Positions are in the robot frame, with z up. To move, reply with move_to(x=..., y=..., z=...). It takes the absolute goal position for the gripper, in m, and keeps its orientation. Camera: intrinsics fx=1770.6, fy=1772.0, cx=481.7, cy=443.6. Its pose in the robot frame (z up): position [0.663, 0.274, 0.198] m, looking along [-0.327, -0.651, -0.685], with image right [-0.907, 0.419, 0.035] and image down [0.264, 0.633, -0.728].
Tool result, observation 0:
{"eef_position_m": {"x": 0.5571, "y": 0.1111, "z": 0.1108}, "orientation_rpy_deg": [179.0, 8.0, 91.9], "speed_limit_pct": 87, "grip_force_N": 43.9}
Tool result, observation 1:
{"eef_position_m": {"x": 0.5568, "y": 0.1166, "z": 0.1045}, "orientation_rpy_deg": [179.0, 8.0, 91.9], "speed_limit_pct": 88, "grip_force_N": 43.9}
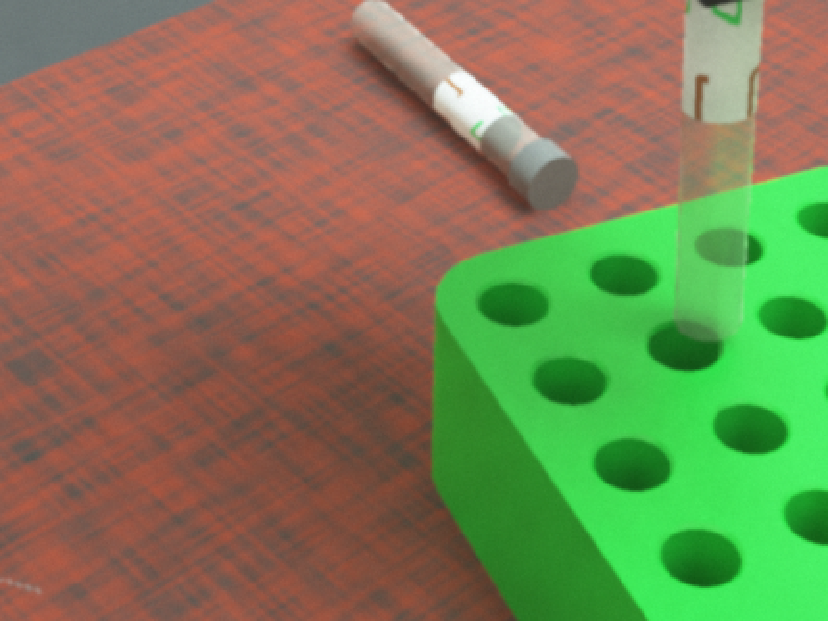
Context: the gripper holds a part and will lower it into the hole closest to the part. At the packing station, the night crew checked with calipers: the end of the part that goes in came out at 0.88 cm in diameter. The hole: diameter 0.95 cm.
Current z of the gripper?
0.1045 m

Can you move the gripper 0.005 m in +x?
move_to(x=0.5618, y=0.1166, z=0.1045)
